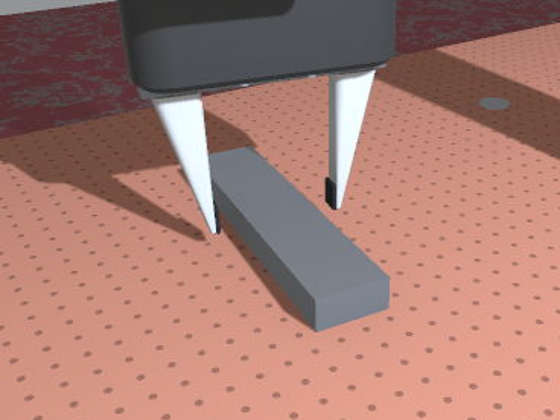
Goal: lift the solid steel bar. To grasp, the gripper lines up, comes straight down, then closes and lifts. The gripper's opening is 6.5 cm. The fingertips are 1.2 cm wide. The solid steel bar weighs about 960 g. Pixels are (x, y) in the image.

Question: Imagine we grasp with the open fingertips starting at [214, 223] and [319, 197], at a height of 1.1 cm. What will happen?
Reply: It's held firmly, and lifts cleanly.
